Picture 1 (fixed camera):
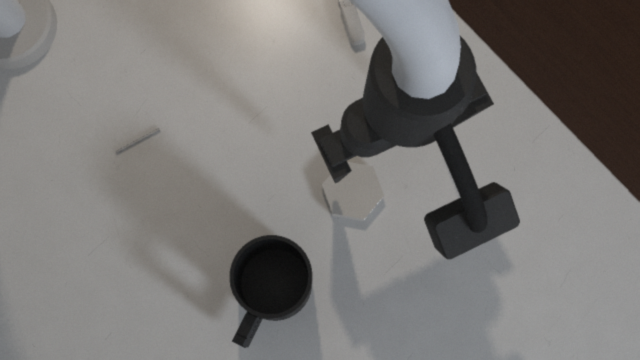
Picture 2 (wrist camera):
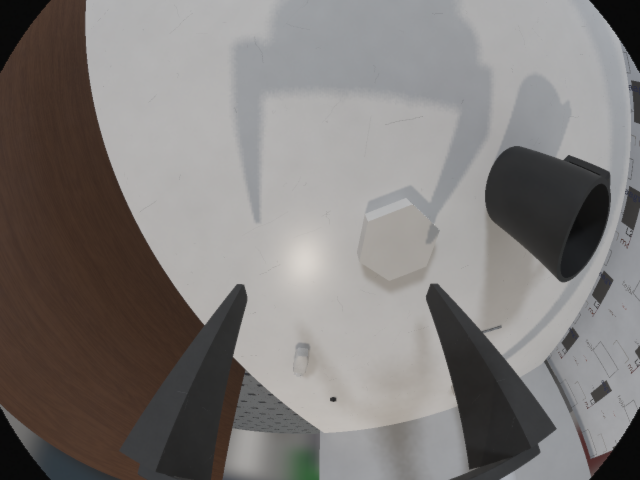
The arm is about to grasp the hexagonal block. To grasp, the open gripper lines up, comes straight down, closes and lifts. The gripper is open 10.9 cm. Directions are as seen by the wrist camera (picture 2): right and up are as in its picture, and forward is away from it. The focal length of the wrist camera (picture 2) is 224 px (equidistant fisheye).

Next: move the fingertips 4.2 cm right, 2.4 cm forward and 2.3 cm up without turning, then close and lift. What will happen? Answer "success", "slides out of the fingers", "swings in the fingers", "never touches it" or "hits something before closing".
success

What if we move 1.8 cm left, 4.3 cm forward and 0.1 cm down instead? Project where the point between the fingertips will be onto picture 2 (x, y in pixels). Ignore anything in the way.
(311, 281)

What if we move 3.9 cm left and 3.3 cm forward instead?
(281, 282)
